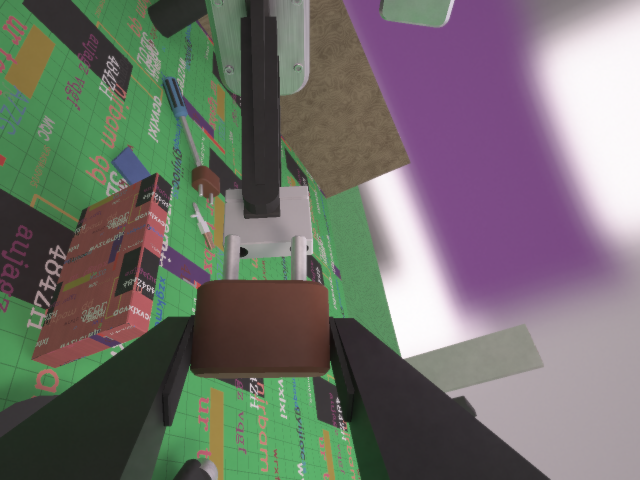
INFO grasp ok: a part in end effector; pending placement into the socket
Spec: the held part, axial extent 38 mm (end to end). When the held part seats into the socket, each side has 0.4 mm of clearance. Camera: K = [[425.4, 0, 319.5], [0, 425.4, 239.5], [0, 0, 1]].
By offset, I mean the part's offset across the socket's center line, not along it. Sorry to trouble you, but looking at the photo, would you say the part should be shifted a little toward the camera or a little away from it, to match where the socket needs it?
away

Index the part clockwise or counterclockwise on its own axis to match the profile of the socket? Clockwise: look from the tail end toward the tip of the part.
counterclockwise

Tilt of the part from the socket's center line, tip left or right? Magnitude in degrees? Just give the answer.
3 degrees right

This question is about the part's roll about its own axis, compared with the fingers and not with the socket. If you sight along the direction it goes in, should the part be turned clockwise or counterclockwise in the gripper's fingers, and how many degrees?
Clockwise, 3 degrees

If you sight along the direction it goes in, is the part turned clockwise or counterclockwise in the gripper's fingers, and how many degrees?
Counterclockwise, 3 degrees

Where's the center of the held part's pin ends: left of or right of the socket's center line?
left

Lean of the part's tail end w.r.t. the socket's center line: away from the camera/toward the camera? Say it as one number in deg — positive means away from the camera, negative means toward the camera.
14
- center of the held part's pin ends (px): [266, 236]
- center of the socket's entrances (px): [269, 250]
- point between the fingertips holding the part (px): [263, 328]
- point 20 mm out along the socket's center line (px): [270, 308]
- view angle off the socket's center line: 56 degrees
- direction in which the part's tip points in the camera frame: [-0.02, -0.93, 0.36]
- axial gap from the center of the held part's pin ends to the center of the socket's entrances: 2.3 mm
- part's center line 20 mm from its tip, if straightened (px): [267, 298]
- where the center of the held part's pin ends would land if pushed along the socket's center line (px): [265, 230]
